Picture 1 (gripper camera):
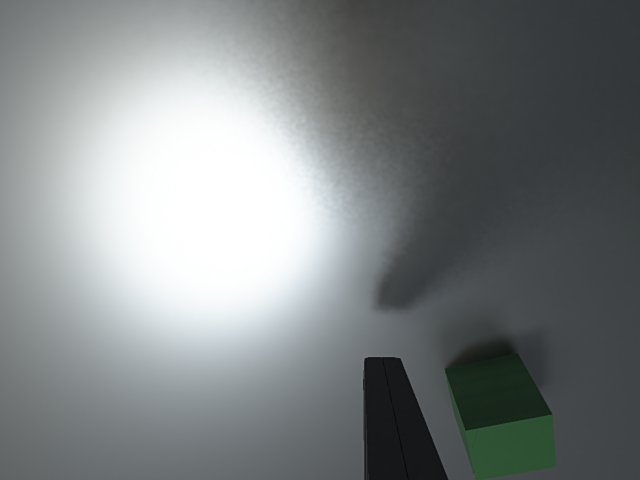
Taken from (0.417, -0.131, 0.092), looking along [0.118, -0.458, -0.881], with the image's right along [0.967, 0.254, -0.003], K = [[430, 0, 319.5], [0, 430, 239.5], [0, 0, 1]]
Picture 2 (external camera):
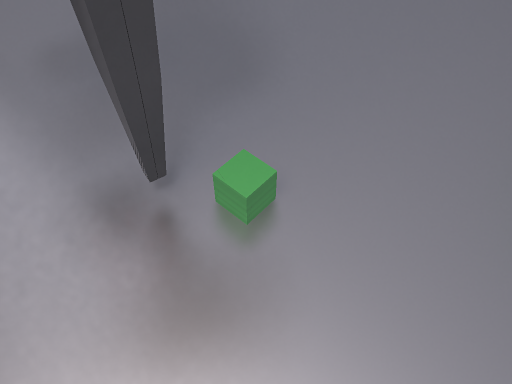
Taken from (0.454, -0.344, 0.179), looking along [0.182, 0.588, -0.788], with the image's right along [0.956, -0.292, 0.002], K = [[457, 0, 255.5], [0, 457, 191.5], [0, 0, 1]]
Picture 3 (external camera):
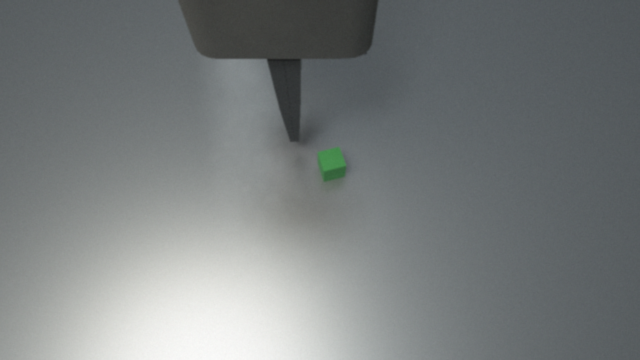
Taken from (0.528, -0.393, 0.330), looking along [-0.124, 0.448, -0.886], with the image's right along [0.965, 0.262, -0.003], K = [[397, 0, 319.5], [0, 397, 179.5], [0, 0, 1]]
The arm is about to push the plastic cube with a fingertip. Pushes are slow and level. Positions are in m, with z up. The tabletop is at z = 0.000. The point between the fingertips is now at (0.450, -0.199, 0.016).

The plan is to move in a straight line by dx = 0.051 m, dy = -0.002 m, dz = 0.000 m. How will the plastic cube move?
It slides, and turns clockwise by about 30° (seen from above).
